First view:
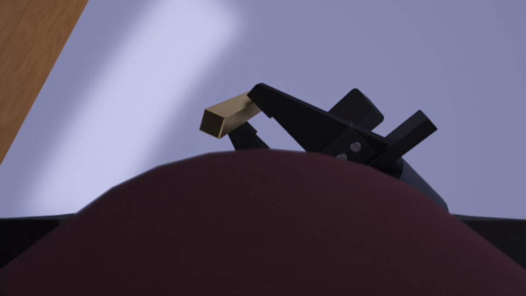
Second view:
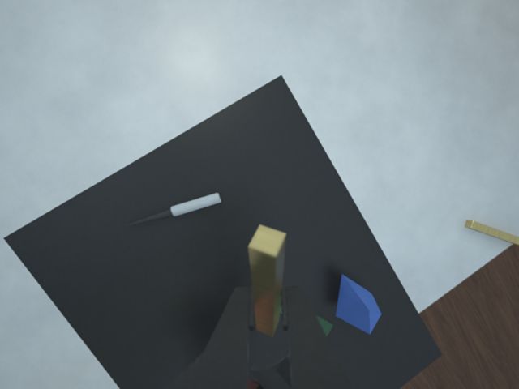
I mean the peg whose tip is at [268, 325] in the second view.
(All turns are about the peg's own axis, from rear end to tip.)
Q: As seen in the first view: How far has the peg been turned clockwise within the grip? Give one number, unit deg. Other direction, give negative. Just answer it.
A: -23.1

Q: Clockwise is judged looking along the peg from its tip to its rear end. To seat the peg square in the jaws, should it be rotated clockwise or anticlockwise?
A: Clockwise
